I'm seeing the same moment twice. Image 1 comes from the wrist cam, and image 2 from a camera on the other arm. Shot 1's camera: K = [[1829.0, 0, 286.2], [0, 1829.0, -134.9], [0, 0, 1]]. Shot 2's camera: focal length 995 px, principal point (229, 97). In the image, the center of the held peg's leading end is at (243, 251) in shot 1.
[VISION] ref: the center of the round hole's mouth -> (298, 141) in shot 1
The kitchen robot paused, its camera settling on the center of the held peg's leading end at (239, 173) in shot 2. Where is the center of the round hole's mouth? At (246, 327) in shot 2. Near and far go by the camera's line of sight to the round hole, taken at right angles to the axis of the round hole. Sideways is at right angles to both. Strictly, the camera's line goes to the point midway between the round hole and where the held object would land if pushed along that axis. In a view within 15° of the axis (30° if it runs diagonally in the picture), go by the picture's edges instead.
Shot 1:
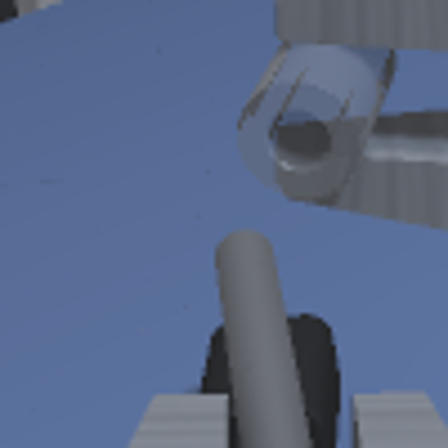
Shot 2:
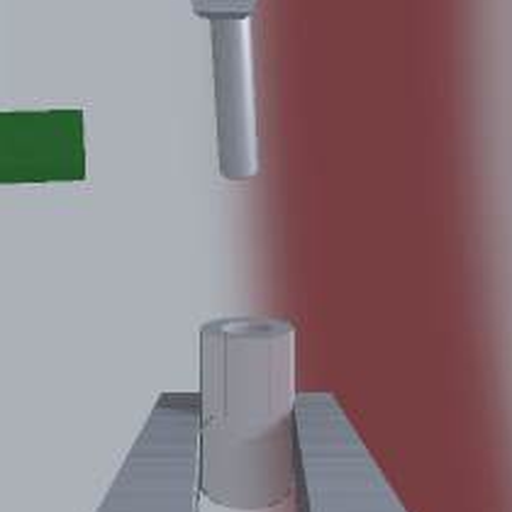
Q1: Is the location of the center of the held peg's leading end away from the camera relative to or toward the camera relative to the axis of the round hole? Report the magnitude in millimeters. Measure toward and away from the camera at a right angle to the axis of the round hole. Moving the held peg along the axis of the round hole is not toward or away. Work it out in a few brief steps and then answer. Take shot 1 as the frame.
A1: Shot 1: tip at (243, 251), round hole at (298, 141)
Shot 2: tip at (239, 173), round hole at (246, 327)
Let g be the gap along the axis, d the offset away from shot 1's camera, and s the offset to the right in shot 1
s ≈ 0.0 mm
In shot 1 it looks 11.6 mm out along the axis: 0.47 g + 0.88 d = 11.6
In shot 2 it looks 21.9 mm out along the axis: 0.97 g + 0.09 d - 0.21 s = 21.9
Solving: g = 22.5 mm, d = 1.2 mm
=> away, 1.2 mm
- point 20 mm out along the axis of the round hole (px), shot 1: (254, 230)
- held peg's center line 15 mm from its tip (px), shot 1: (259, 344)
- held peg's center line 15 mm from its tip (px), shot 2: (233, 75)
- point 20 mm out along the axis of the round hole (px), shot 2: (246, 190)
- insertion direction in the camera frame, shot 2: [0.00, 1.00, 0.01]
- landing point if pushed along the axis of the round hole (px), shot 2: (239, 327)
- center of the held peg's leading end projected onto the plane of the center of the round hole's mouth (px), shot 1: (293, 150)

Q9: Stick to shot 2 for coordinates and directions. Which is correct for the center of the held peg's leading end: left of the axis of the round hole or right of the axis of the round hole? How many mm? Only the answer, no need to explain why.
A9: left, 1.1 mm

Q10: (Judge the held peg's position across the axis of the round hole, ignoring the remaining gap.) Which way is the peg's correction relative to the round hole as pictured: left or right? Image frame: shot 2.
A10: Right
